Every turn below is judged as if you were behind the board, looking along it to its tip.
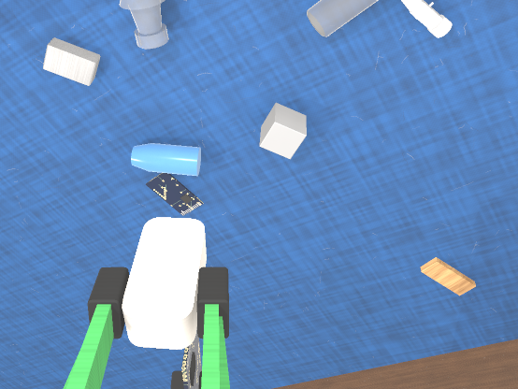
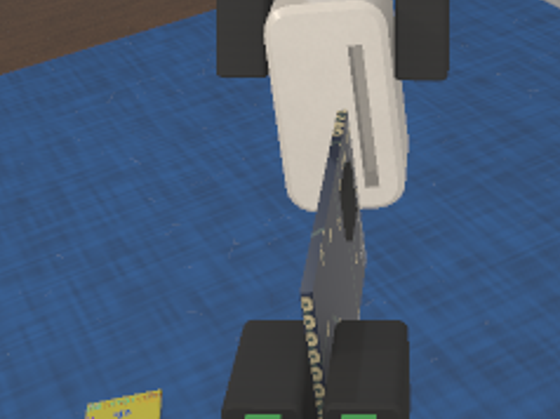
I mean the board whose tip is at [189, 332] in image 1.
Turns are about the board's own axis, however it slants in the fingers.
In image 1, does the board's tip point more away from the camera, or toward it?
toward
